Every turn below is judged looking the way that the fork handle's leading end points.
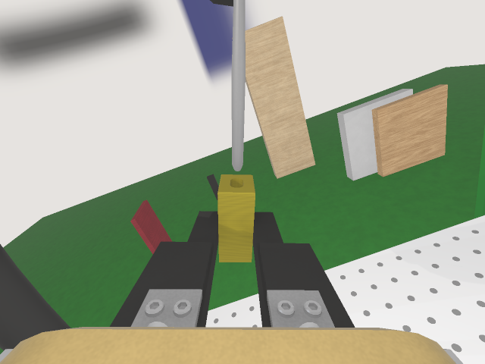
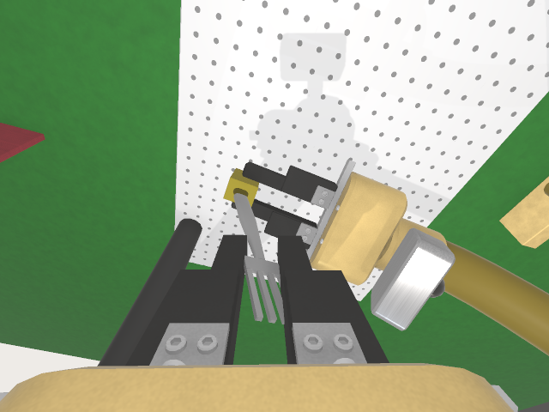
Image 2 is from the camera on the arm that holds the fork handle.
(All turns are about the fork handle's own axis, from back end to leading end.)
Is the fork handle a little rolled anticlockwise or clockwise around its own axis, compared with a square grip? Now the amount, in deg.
22 degrees clockwise
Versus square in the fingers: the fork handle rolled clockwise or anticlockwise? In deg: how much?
22 degrees clockwise
